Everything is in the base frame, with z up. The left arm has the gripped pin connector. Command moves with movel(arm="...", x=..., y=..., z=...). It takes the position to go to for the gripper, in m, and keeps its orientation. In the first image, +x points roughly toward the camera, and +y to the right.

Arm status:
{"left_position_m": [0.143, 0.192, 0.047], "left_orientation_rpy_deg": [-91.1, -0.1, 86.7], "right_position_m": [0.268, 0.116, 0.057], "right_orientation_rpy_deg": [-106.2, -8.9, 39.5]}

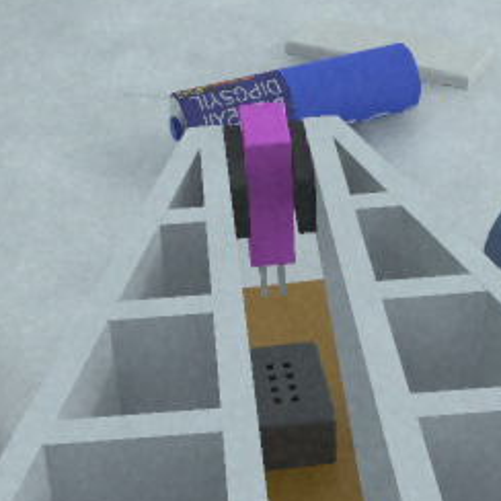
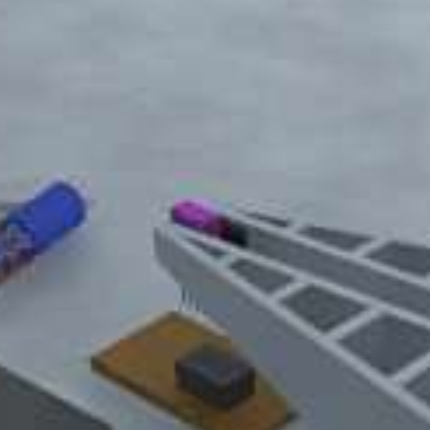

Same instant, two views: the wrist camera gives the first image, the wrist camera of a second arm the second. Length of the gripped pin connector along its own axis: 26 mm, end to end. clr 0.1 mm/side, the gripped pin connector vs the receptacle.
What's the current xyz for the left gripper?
[0.143, 0.192, 0.047]
